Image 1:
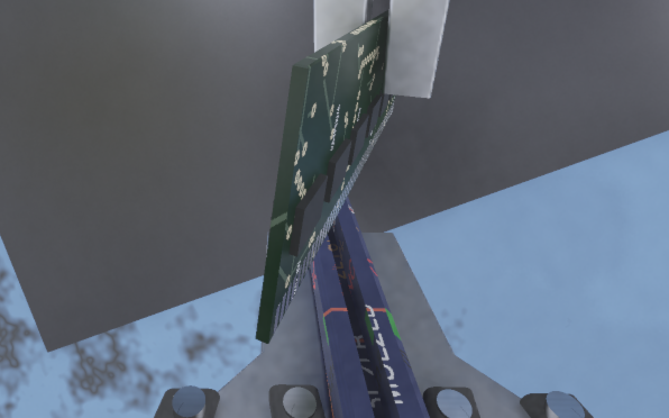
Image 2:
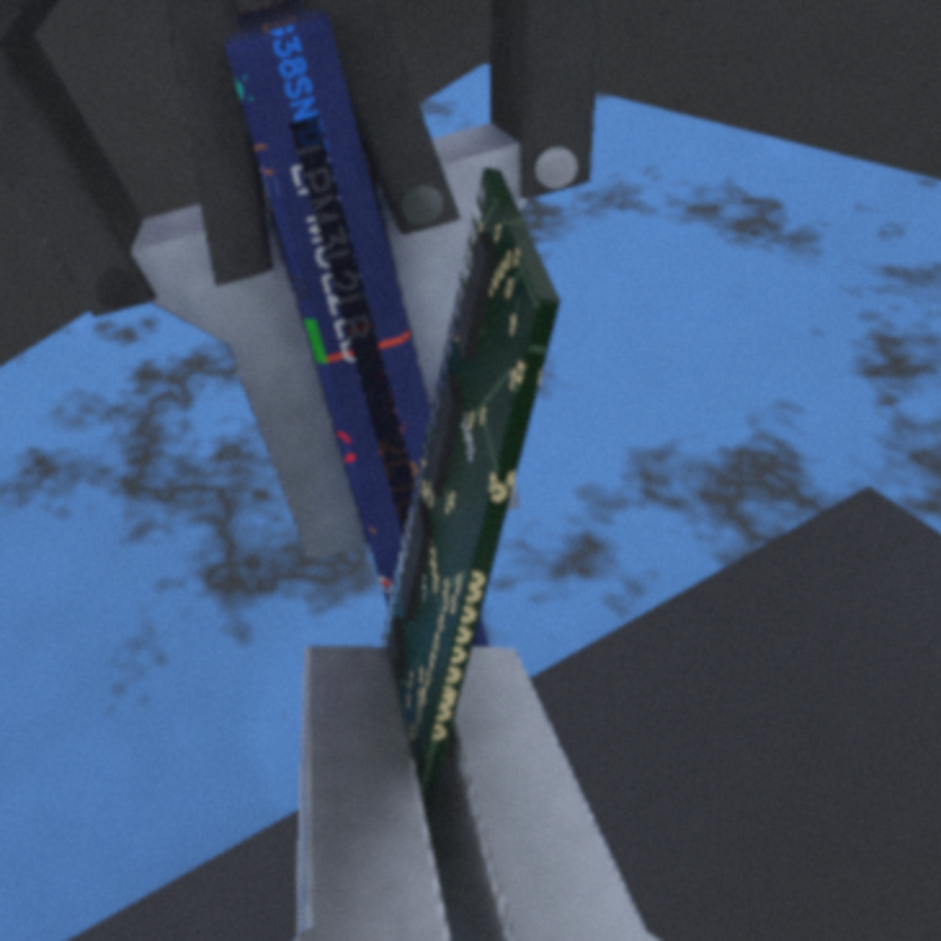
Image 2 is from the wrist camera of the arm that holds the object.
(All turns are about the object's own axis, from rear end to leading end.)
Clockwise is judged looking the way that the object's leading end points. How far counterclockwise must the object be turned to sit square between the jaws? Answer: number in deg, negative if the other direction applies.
6
